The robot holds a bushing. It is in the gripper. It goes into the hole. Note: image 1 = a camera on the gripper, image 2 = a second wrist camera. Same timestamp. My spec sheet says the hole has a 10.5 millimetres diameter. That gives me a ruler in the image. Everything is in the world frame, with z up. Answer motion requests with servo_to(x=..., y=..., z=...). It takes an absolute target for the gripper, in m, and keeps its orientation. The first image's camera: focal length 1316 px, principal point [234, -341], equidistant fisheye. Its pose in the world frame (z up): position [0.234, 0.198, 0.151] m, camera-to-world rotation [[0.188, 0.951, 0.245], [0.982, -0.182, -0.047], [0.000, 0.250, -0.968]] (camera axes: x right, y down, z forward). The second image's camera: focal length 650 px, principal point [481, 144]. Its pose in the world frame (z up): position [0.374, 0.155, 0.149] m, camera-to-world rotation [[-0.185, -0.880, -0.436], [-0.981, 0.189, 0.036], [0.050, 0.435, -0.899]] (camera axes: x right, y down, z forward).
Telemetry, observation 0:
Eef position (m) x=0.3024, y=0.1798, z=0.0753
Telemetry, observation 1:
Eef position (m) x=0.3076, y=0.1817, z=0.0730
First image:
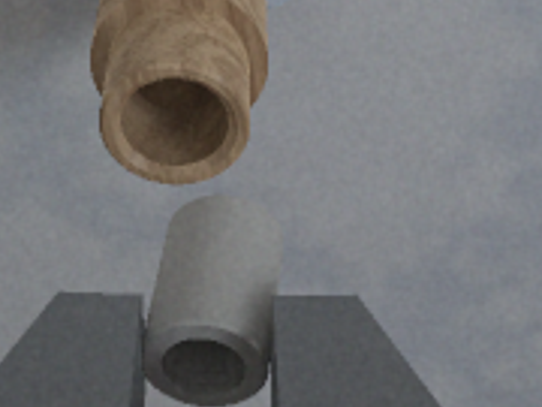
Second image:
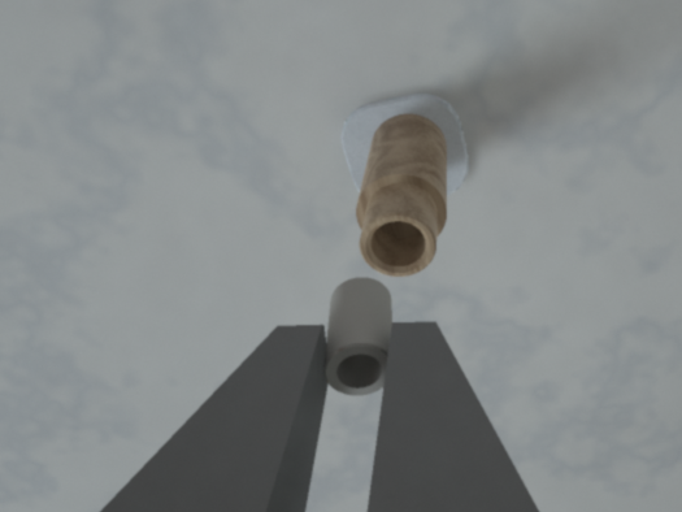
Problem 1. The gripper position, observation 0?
x=0.3024, y=0.1798, z=0.0753
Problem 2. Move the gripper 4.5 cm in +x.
servo_to(x=0.3526, y=0.1817, z=0.0730)
